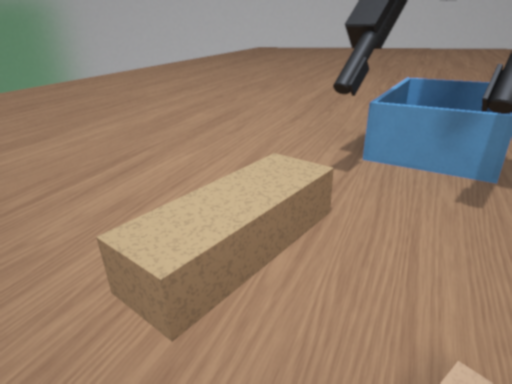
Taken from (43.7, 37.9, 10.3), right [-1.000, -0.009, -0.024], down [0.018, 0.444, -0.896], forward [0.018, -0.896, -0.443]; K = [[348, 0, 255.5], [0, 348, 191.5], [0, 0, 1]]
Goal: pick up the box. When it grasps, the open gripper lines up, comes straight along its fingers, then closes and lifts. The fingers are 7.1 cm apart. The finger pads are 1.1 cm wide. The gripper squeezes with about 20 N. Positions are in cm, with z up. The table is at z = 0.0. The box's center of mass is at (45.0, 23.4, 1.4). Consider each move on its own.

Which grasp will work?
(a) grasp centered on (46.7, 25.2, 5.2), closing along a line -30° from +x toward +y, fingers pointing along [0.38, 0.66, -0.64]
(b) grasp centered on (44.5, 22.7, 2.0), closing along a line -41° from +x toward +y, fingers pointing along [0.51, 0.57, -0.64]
(b)

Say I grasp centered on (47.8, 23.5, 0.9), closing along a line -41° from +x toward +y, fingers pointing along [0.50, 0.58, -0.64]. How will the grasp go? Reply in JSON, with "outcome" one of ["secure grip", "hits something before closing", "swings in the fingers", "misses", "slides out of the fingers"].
{"outcome": "hits something before closing"}

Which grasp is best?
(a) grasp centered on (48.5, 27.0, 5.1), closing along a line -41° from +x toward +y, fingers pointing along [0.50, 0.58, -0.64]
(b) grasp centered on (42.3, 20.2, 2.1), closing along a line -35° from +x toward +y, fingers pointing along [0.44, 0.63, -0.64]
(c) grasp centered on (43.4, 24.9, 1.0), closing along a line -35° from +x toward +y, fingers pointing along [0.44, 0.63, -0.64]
(b)
